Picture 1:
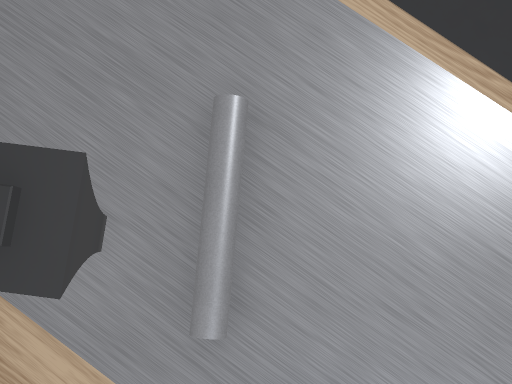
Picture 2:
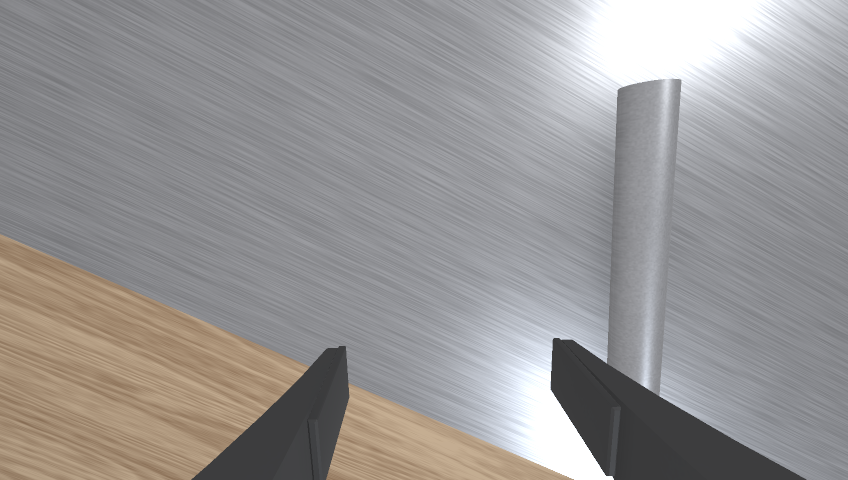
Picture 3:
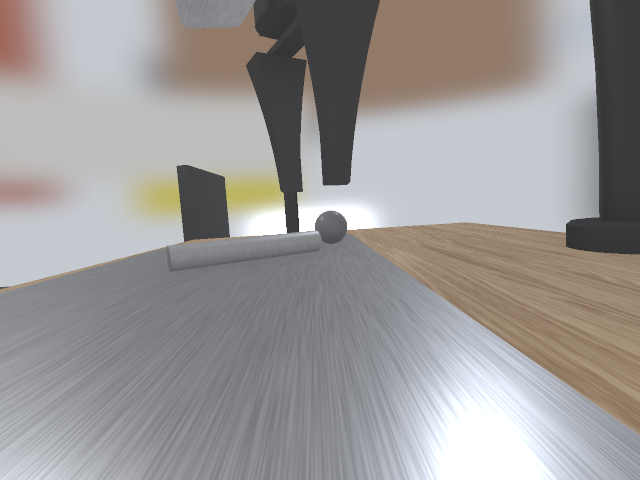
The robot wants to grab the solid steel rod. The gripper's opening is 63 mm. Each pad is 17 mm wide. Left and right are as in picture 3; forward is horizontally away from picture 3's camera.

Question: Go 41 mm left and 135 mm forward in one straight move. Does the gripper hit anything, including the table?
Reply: No
